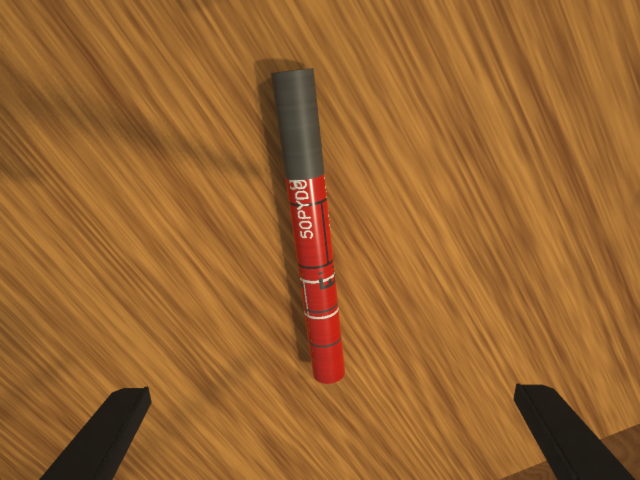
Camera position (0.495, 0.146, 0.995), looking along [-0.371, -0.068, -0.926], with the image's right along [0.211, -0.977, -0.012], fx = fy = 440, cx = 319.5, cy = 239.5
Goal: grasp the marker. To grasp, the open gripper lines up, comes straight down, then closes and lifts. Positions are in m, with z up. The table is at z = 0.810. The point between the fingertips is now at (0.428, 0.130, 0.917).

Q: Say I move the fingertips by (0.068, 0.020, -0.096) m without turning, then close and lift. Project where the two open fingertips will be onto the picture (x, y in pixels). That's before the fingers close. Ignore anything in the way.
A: (203, 55) and (426, 50)

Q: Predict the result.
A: The fingers miss it, and close on air.
